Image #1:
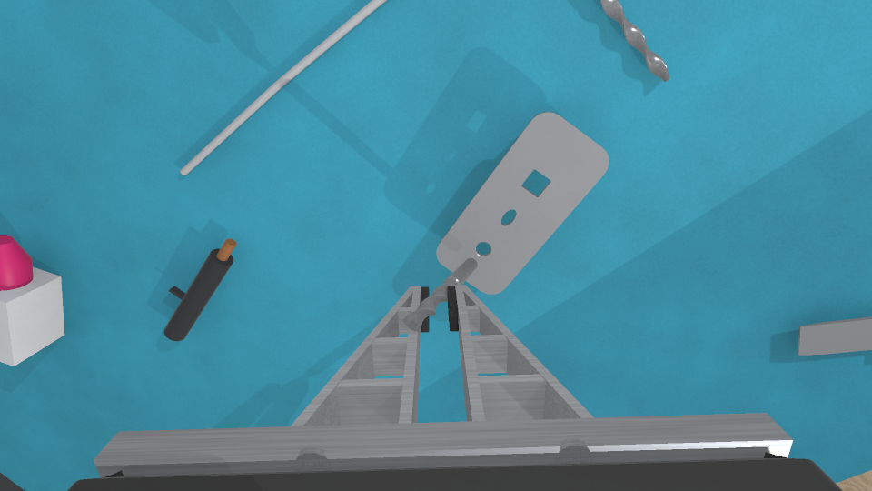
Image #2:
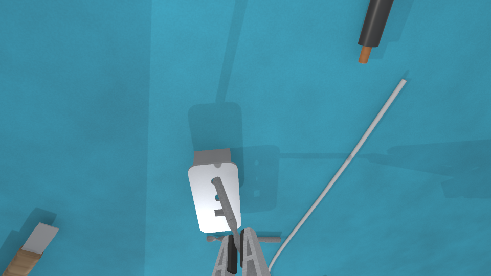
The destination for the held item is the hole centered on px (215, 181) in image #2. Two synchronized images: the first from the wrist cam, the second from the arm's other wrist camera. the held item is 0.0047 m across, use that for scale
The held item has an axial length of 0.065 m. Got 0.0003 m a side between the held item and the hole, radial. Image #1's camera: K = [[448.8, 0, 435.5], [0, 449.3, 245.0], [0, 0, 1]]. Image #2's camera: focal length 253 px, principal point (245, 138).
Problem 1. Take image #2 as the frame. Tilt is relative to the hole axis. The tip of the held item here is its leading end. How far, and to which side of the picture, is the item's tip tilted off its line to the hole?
14° to the left
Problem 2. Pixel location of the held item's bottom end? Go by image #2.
(216, 178)
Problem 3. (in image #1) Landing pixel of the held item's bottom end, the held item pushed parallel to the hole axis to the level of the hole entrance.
(471, 259)
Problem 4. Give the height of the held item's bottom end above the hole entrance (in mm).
3.8
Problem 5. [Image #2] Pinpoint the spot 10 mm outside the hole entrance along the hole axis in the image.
(216, 193)
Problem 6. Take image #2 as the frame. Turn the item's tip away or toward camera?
away
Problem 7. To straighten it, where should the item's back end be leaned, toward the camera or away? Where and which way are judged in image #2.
It should be leaned toward the camera.
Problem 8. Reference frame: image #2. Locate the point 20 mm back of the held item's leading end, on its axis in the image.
(226, 206)
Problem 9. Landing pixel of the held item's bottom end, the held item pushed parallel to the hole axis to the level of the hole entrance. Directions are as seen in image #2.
(216, 174)
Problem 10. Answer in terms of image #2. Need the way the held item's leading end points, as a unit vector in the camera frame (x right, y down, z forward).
[-0.34, -0.61, 0.72]
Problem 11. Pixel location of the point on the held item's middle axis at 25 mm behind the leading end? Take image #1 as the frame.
(454, 281)
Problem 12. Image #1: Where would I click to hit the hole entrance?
(483, 249)
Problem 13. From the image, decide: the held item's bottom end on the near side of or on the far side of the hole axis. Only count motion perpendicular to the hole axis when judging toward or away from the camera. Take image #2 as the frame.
Near side
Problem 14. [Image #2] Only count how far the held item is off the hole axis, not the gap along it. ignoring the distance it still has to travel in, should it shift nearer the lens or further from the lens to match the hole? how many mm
further from the lens, 5.8 mm
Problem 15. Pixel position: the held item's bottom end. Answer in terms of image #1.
(471, 264)
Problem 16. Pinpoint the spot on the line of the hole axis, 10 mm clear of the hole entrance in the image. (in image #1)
(482, 260)
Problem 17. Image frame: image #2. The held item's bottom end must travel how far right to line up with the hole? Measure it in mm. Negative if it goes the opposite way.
-0.4
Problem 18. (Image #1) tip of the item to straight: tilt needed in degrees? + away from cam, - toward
-11°
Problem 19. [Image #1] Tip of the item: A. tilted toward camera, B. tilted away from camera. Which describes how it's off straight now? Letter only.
B
